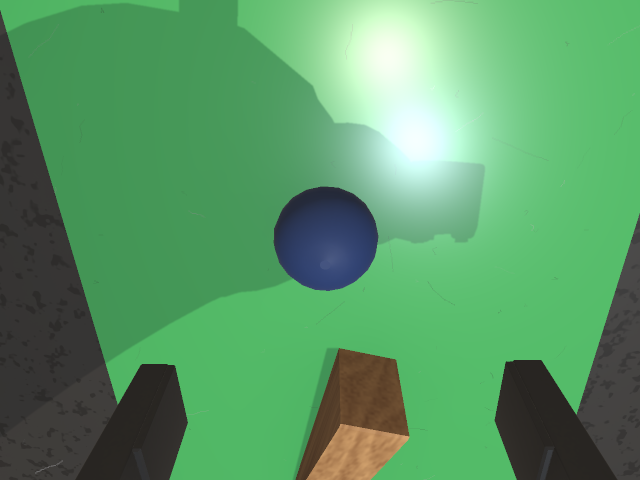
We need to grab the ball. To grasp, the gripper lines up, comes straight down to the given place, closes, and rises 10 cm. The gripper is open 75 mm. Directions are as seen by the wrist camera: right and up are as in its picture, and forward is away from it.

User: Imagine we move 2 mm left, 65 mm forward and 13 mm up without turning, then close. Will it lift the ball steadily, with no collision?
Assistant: No.

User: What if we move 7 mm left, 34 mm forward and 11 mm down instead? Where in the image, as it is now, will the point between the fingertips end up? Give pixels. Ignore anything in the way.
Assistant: (313, 394)

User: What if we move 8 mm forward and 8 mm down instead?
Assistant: (337, 414)

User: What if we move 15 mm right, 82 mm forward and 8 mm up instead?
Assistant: (367, 309)

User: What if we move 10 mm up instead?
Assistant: (339, 351)

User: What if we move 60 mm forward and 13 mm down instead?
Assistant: (332, 375)

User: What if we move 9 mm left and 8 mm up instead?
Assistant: (299, 359)

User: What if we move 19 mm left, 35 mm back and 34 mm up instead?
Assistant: (229, 253)
